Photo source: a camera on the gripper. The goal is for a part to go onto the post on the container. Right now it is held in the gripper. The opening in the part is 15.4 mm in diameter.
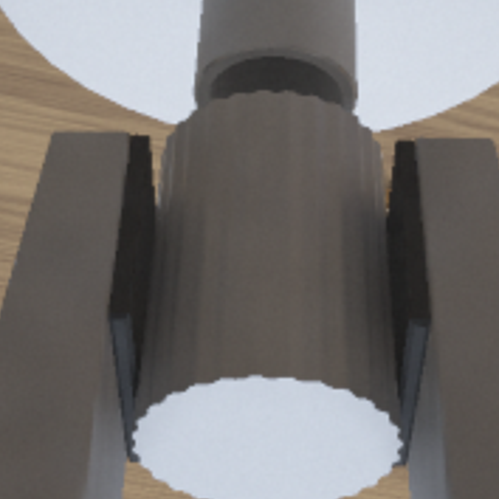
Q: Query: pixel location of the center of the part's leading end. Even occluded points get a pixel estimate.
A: (272, 164)

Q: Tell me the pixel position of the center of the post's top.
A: (275, 99)

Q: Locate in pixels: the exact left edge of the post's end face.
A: (193, 96)

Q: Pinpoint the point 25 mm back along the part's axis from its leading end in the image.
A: (267, 438)

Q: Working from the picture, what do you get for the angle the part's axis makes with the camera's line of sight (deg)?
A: 52°

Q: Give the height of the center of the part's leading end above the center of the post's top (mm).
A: 6 mm

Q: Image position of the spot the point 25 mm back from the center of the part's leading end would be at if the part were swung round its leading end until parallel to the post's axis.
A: (261, 447)

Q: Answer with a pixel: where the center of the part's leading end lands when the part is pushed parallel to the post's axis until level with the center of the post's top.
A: (274, 109)

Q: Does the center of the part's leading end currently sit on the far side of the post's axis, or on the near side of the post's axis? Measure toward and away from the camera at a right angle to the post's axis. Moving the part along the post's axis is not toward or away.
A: Far side

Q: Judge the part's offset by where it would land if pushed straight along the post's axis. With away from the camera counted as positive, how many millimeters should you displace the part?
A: -1 mm

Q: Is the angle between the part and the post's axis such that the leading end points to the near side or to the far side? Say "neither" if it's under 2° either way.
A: Far side

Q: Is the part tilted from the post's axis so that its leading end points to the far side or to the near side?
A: Far side

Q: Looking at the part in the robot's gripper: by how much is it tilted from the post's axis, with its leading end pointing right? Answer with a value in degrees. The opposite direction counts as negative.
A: -1

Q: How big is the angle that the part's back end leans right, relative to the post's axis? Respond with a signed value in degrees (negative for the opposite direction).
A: 1
